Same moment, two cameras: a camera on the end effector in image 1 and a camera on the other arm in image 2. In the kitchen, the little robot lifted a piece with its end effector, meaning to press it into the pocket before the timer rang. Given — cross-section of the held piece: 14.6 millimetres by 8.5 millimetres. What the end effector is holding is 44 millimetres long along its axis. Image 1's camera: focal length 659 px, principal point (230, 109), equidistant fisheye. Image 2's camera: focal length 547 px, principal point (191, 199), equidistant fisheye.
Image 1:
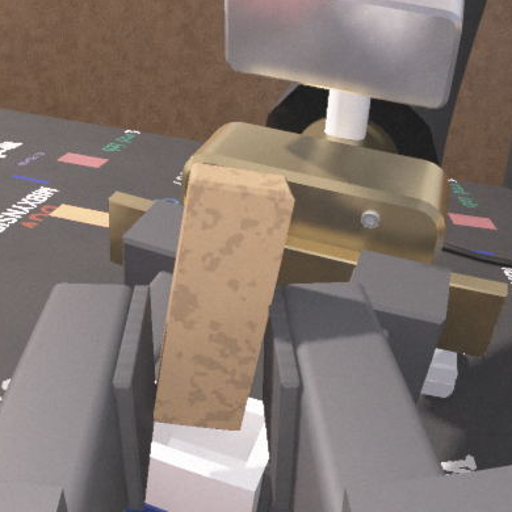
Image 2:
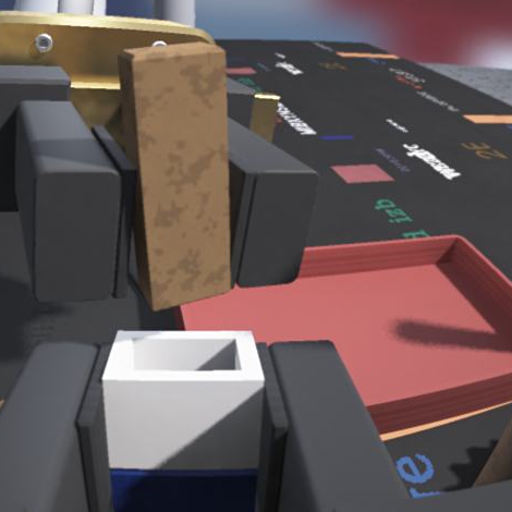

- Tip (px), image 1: (195, 413)
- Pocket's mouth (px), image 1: (204, 427)
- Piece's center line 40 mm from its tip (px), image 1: (237, 201)
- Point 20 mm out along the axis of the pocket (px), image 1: (207, 357)
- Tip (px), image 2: (184, 292)
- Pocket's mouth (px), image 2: (183, 353)
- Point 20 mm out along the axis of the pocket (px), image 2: (183, 246)
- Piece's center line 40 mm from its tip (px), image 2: (171, 71)
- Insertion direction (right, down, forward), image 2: [0.00, 0.99, 0.17]
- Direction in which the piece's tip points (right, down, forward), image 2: [0.04, 0.92, 0.40]
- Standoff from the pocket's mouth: 10 mm
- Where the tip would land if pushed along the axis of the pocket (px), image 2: (184, 342)
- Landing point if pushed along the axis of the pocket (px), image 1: (194, 446)
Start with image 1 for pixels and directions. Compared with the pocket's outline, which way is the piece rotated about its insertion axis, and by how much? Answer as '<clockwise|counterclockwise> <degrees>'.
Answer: counterclockwise 22
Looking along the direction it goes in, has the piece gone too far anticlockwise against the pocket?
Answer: Yes
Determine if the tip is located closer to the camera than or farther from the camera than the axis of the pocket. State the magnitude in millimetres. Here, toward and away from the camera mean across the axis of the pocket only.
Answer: Closer, 4 mm
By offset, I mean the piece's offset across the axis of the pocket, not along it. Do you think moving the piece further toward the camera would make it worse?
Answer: Yes
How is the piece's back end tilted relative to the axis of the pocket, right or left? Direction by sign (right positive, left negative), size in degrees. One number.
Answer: 7
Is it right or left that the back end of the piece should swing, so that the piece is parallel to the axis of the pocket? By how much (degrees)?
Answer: Left, 7°
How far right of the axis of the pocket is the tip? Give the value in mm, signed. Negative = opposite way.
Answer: -2
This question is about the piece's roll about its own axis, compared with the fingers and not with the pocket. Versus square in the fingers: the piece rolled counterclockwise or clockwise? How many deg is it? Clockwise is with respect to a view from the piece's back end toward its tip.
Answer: Counterclockwise, 1°
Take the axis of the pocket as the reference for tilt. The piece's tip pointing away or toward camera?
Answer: toward
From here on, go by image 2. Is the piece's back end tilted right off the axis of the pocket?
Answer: No
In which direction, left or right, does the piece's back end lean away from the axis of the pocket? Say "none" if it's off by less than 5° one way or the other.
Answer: none
